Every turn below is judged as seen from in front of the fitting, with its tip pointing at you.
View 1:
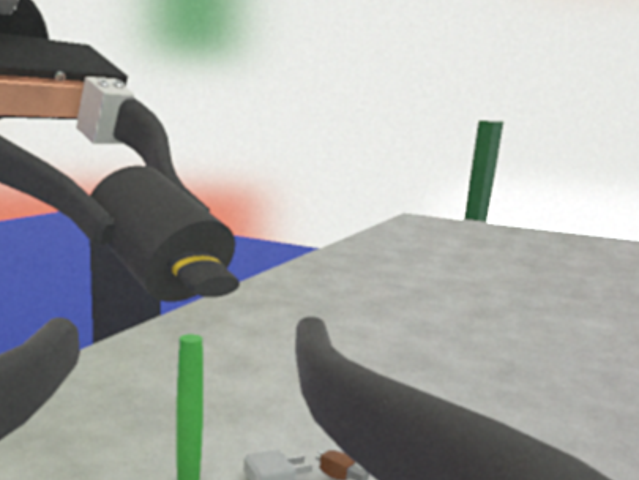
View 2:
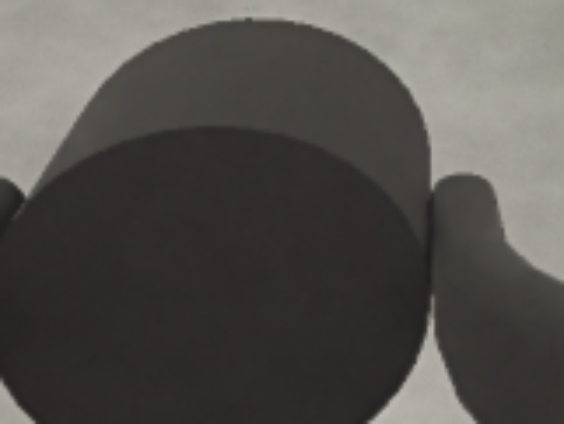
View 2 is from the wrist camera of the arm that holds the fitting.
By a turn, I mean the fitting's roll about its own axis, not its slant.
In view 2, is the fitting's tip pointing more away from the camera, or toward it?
away
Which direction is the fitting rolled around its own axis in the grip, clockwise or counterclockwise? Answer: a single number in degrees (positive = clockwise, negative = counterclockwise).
+11
